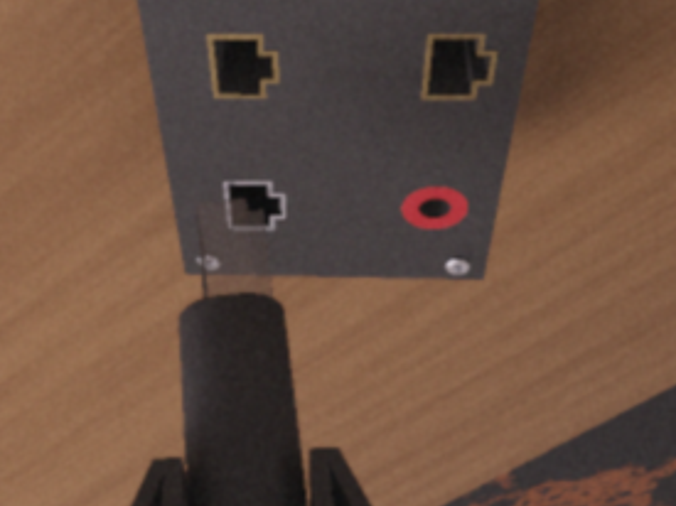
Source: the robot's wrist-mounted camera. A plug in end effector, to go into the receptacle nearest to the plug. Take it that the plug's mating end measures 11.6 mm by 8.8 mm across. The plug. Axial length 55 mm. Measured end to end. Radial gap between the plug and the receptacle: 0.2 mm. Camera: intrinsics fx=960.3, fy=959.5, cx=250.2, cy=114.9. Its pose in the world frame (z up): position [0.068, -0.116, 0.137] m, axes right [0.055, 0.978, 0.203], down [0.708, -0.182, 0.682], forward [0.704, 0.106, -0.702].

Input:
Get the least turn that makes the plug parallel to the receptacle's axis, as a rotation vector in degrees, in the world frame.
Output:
[8, -7, -2]

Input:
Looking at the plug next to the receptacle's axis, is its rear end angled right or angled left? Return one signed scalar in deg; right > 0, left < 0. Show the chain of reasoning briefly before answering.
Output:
Leading end at [224, 222]
30 mm back along its center line: [242, 437]
If it were straight, that would be at [203, 425]
The difference has a component of 41.2 px right
At about 8.49 px/mm, that's 41.2 / 8.49 = 4.9 mm
Its rear end leans asin(4.9 / 30) = 9° that way, so its leading end points left
Answer: 9

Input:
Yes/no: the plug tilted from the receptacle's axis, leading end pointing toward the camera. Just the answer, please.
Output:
yes

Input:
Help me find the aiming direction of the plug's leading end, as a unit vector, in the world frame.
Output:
[-0.13, 0.12, -0.98]

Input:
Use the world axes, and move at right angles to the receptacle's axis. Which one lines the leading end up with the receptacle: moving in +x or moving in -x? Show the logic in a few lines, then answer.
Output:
Move right ≈ -0.5 mm, along [0.14, 0.95, 0.26]
Move away from the camera ≈ -3.2 mm, along [0.99, -0.14, -0.04]
x: -0.5 × 0.14 + -3.2 × 0.99 = -3.2 mm
Answer: -x

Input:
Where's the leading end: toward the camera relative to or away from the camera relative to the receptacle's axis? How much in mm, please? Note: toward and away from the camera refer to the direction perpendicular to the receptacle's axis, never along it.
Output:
away, 3.2 mm

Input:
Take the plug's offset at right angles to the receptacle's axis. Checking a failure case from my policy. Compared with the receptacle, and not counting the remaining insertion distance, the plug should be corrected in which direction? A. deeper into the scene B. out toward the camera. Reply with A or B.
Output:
B
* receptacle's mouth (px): [237, 67]
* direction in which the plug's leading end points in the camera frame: [-0.09, -0.79, 0.61]
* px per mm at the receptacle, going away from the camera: 4.7
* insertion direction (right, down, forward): [0.06, -0.71, 0.71]
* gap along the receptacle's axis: 28.5 mm
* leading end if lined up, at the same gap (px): [222, 208]
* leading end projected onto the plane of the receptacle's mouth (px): [239, 82]
